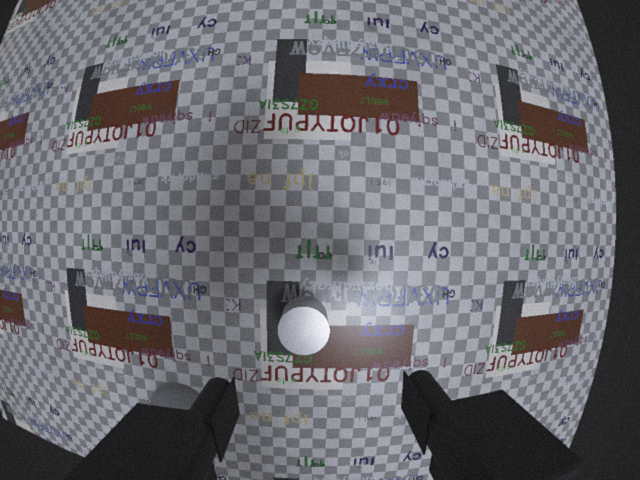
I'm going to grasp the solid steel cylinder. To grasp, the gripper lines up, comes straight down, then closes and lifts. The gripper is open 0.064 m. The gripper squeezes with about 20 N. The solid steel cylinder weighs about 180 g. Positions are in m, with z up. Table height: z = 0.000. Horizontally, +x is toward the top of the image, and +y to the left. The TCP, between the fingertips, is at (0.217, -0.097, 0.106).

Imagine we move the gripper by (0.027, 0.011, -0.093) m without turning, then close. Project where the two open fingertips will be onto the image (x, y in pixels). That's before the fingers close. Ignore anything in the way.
(250, 284) and (348, 281)

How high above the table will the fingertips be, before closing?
0.012 m

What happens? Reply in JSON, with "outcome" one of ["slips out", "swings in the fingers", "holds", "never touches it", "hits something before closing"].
{"outcome": "never touches it"}

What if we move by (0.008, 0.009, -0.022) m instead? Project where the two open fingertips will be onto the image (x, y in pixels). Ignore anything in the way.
(227, 354) and (371, 351)

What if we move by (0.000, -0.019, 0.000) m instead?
(284, 398) and (445, 385)

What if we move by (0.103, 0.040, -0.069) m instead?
(195, 162) and (303, 155)

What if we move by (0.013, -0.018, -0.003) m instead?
(282, 366) and (444, 354)
